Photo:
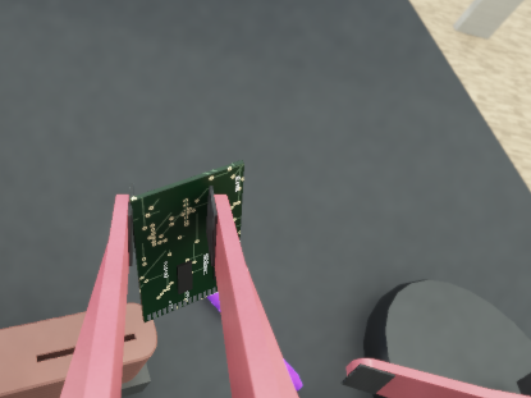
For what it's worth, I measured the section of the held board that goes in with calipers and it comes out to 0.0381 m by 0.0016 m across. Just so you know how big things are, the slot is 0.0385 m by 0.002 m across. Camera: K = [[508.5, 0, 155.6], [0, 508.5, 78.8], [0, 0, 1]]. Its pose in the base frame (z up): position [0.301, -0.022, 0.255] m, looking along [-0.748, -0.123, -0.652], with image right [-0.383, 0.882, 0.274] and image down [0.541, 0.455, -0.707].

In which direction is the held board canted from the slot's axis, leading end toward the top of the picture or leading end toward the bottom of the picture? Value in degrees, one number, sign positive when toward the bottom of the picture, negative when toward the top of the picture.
+9.7
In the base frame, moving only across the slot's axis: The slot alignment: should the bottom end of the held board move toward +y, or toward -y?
-y
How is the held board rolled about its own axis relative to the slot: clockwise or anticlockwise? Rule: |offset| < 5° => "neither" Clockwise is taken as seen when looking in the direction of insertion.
neither
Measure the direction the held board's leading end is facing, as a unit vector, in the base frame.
[0.03, 0.36, -0.93]
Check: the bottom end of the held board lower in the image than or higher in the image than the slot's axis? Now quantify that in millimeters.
higher, 9 mm
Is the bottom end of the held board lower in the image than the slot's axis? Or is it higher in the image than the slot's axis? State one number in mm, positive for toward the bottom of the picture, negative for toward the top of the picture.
-9
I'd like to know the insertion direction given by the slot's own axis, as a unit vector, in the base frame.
[0.00, 0.00, -1.00]
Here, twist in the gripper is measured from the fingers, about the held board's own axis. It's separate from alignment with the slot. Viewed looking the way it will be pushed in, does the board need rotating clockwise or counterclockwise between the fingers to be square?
clockwise
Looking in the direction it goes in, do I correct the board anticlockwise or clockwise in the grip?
clockwise
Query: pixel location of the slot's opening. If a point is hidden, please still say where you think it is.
x=88, y=346
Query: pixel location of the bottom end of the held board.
x=191, y=301
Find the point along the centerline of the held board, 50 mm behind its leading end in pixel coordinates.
x=189, y=206
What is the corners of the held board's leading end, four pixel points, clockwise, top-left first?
x=142, y=319, x=235, y=280, x=237, y=284, x=144, y=323
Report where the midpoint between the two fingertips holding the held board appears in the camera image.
x=170, y=207
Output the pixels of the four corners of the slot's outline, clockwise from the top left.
x=36, y=355, x=134, y=333, x=135, y=338, x=37, y=361
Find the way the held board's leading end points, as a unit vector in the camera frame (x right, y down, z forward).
[0.05, 0.84, 0.54]
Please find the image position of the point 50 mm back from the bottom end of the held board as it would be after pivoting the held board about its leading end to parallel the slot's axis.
x=243, y=232
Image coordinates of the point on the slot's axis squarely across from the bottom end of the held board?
x=103, y=316
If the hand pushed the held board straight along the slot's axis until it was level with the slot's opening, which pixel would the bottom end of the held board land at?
x=168, y=331
